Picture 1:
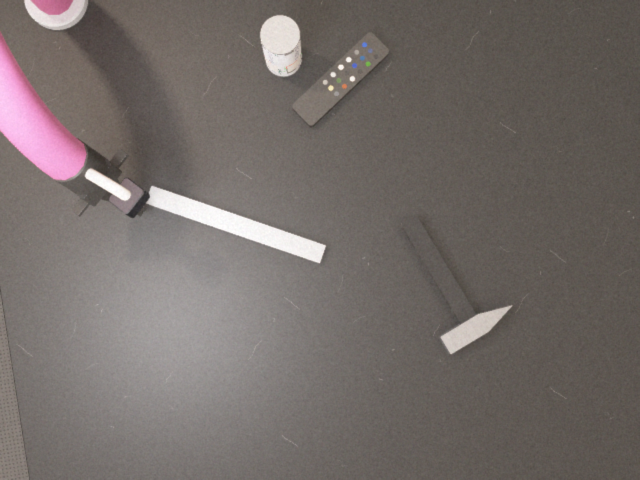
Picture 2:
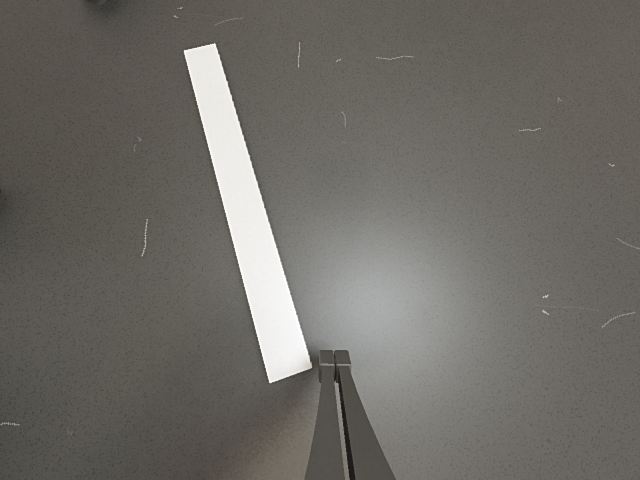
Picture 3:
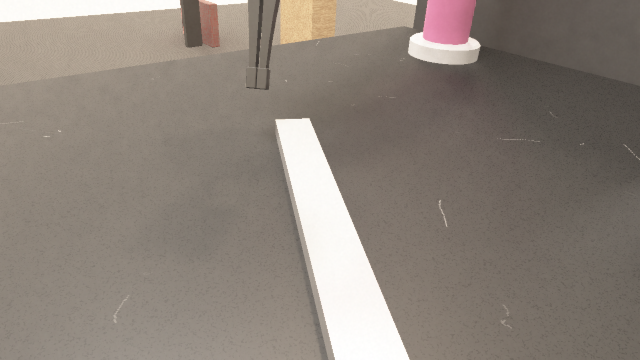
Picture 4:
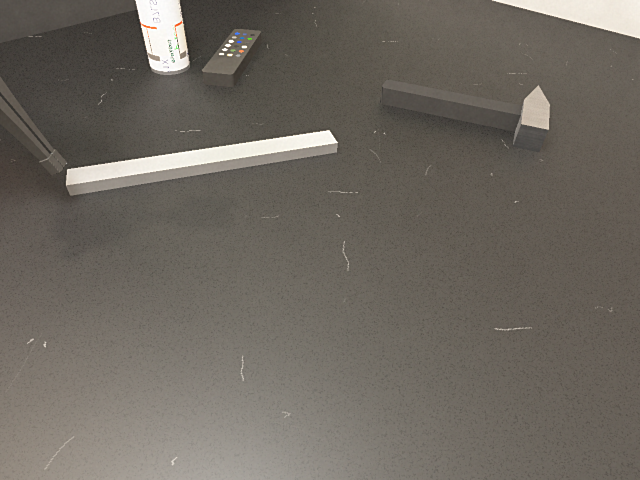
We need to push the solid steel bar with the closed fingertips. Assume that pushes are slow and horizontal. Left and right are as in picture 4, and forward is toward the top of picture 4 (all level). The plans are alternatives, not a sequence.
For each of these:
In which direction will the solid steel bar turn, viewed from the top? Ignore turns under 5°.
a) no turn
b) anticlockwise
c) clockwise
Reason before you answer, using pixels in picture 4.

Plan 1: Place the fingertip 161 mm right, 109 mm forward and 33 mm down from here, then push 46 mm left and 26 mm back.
Center of mass: (210, 160)
Path: (259, 140) to (213, 152)
Looking along the push, its line passes 13 mm right of the center of mass.
The fingertip meets that side 80° from head-on, so it slides along it, and the force ends up near the center of mass.
Answer: a

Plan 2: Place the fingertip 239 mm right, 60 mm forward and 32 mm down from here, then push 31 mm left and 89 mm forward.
Center of mass: (210, 160)
Path: (331, 167) to (303, 122)
Looking along the push, its line passes 115 mm right of the center of mass.
Pushing on the right turns it counterclockwise.
Answer: b

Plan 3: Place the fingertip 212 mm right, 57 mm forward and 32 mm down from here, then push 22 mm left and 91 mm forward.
Center of mass: (210, 160)
Path: (305, 168) to (288, 122)
Looking along the push, its line passes 92 mm right of the center of mass.
Pushing on the right turns it counterclockwise.
Answer: b

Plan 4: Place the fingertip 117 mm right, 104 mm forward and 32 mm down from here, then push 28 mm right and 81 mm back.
Center of mass: (210, 160)
Path: (218, 140) to (234, 186)
Looking along the push, its line passes 15 mm left of the center of mass.
Pushing on the left turns it clockwise.
Answer: c

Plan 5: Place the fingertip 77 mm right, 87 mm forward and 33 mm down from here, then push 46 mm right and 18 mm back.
Center of mass: (210, 160)
Path: (178, 149) to (219, 160)
Looking along the push, its line passes 5 mm left of the center of mass.
The fingertip meets that side 49° from head-on, so it slides along it, and the force ends up near the center of mass.
Answer: a
